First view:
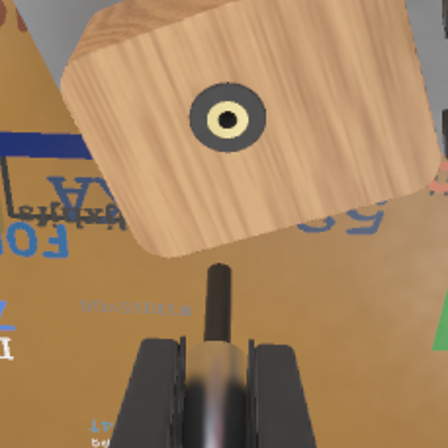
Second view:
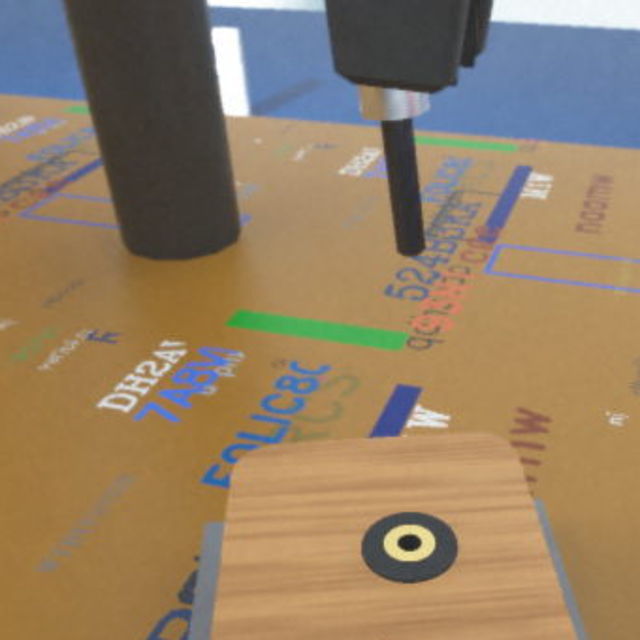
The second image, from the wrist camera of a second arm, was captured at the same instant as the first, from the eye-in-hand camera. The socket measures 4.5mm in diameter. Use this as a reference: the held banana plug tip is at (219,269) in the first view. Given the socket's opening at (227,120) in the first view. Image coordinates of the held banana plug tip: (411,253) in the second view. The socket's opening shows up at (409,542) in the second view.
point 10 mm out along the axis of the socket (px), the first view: (227,141)
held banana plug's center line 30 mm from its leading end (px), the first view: (213,434)
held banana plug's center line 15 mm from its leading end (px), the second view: (398,137)
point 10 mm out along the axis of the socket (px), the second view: (409,501)
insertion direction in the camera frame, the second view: [0.00, 0.77, 0.64]
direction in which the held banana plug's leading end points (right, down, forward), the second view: [0.10, 0.78, 0.62]
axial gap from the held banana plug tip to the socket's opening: 54.6 mm
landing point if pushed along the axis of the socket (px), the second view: (414,540)
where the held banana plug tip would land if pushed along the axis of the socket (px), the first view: (224,117)
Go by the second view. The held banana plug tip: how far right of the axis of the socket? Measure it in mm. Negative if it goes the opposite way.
0.9
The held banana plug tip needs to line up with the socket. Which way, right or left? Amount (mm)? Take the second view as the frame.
left, 0.9 mm
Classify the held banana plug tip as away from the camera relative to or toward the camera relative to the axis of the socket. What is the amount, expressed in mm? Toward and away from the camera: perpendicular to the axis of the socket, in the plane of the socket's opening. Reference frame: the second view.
away, 0.5 mm
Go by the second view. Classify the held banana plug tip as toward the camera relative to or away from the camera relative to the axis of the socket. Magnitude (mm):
away, 0.5 mm
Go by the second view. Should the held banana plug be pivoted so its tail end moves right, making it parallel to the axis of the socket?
yes
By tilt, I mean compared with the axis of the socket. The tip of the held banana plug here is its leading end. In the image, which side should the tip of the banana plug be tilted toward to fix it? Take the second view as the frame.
Left
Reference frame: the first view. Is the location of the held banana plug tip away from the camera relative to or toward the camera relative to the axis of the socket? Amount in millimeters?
toward, 0.7 mm
